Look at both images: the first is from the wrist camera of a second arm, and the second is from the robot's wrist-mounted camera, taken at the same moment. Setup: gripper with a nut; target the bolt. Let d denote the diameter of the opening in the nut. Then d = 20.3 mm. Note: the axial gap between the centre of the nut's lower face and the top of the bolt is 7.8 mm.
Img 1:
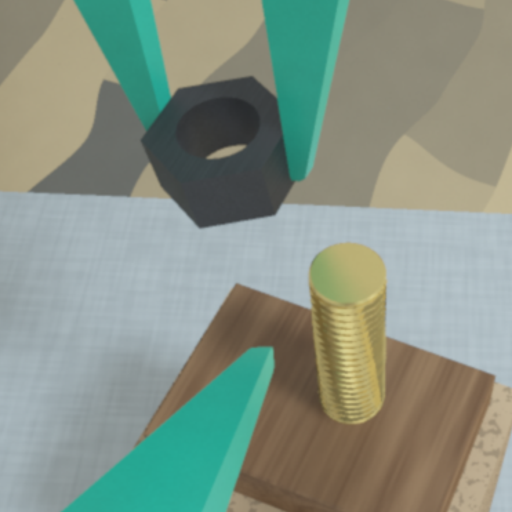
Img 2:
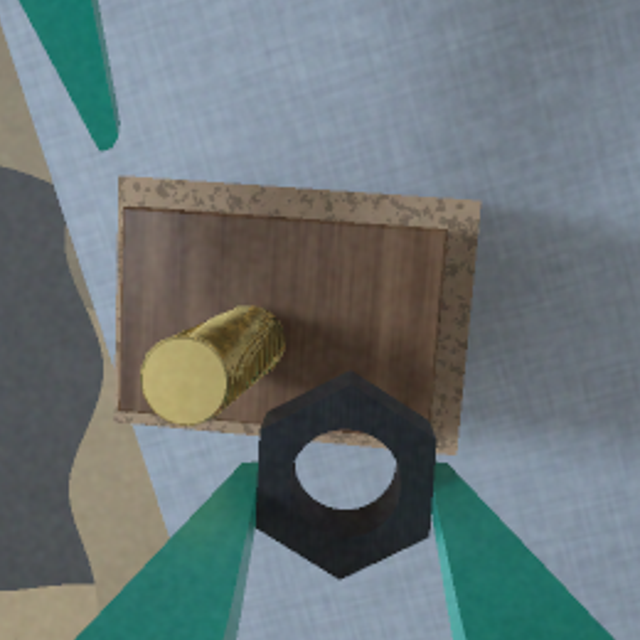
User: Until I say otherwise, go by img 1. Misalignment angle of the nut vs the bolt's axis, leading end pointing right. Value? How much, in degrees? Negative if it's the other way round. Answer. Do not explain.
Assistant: 6
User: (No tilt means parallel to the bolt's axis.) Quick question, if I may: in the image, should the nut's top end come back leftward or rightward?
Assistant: It should come back 6° rightward.
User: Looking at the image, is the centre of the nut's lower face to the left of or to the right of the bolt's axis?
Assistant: Left
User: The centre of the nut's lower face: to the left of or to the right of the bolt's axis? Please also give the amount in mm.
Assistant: 25.1 mm left
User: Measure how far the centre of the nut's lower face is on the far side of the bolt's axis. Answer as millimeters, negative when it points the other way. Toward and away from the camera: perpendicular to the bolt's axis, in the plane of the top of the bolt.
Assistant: 28.1
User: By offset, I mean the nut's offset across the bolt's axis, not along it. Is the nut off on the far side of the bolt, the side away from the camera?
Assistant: Yes
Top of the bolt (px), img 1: (347, 272)
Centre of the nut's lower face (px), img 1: (234, 175)
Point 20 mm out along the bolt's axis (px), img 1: (345, 222)
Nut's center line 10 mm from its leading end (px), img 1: (225, 147)
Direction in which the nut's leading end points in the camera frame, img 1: [0.06, 0.59, 0.81]
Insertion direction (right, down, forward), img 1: [-0.06, 0.57, 0.82]
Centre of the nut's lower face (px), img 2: (345, 460)
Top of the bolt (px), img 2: (184, 381)
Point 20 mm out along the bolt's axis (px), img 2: (153, 400)
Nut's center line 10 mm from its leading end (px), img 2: (345, 474)
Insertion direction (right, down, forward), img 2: [0.12, -0.19, 0.97]
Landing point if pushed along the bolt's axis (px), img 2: (349, 451)
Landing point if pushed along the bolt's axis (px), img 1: (237, 194)
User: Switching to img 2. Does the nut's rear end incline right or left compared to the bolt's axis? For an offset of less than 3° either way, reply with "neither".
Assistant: Right
